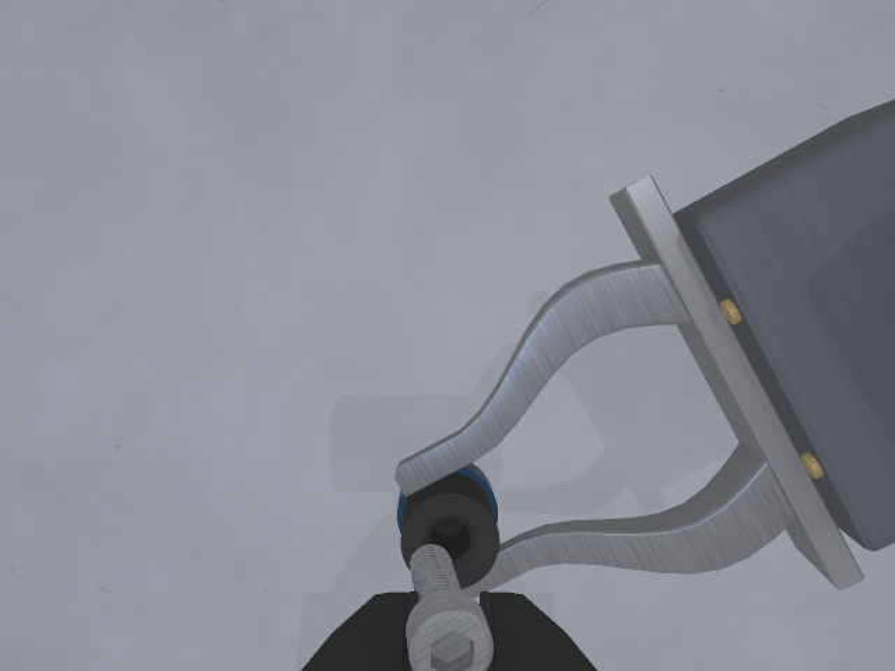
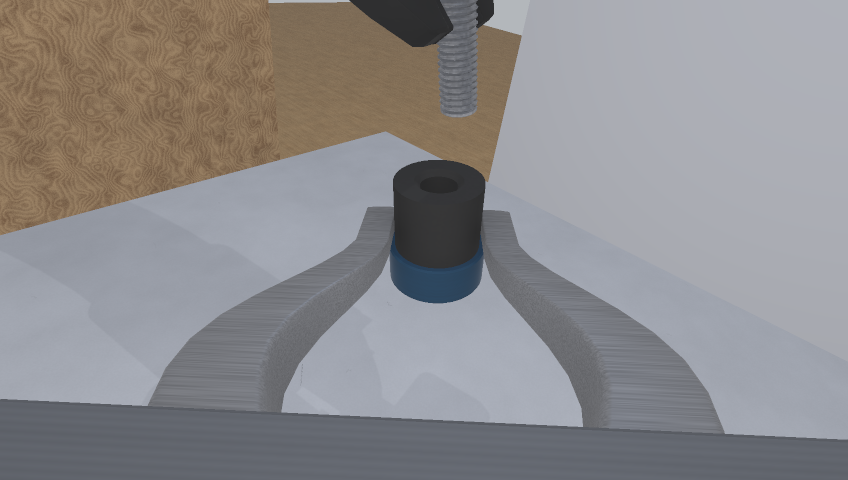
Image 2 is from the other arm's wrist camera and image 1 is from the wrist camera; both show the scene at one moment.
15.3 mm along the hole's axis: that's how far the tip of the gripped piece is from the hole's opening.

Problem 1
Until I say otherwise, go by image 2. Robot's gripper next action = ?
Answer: Tilt the gripped piece's rear end 5 deg to the right and 4 deg further from the camera, pivoting on its leading end. Shift the gripped piece 3.5 mm to the left and 3.0 mm nearer to the camera. Then slide it straight in.
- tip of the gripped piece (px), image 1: (430, 563)
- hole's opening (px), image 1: (450, 542)
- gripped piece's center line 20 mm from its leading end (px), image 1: (443, 617)
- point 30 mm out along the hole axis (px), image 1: (456, 608)
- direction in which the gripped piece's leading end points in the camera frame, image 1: [-0.13, -0.10, 0.99]
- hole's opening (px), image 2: (439, 180)
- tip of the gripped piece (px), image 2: (458, 110)
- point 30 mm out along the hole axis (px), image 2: (444, 37)
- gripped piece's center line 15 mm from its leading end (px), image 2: (457, 34)
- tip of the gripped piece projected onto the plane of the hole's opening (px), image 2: (454, 174)
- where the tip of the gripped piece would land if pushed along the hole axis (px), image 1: (430, 534)
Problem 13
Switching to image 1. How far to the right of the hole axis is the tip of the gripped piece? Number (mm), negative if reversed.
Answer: -4.2
